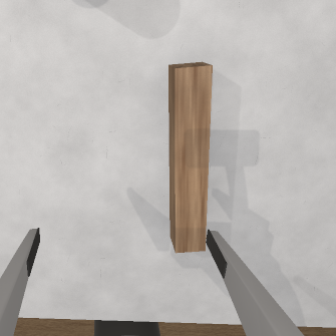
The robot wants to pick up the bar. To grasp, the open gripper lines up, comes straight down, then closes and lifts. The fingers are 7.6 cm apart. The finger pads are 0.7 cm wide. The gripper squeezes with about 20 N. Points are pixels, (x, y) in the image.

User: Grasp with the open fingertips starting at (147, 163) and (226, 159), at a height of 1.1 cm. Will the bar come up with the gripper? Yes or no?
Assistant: Yes
